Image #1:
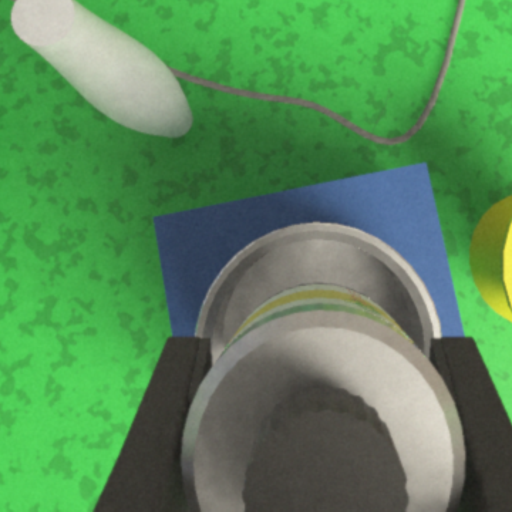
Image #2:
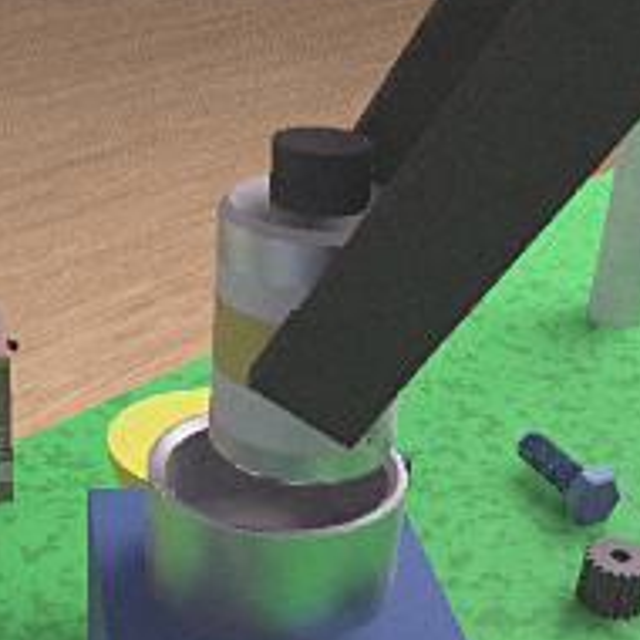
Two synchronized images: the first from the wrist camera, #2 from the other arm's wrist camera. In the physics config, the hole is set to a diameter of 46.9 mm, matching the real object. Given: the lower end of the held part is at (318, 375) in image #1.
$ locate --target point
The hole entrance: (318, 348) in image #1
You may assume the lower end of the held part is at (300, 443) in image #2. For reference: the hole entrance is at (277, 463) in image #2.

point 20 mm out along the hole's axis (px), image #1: (319, 367)
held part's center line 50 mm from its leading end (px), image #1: (323, 455)
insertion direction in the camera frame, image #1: [0.00, 0.15, 0.99]
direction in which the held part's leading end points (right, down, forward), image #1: [0.00, 0.15, 0.99]
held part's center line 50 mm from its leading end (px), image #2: (318, 212)
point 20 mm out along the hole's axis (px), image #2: (284, 377)
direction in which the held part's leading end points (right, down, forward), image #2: [0.01, 0.87, 0.48]
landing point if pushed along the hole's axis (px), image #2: (298, 465)
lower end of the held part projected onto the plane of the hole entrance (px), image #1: (318, 369)
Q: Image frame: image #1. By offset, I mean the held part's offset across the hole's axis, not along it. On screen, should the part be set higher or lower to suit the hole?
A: higher
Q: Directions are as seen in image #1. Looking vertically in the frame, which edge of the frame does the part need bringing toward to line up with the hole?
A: The top edge
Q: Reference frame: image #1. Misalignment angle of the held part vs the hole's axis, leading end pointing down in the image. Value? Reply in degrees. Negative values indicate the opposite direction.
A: 0
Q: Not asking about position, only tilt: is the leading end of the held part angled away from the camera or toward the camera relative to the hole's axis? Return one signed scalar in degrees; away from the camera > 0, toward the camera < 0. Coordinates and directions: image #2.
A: 0
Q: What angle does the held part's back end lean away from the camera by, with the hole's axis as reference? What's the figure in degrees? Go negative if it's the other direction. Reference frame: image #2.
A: 0
